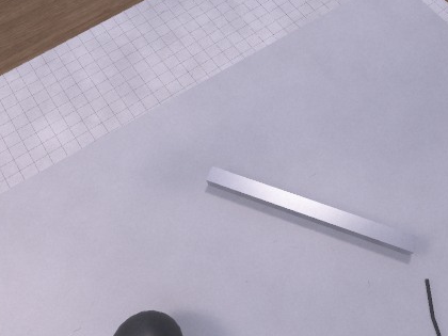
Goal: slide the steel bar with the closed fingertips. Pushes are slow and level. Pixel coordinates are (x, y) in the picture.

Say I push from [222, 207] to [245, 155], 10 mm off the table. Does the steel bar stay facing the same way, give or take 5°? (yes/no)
no
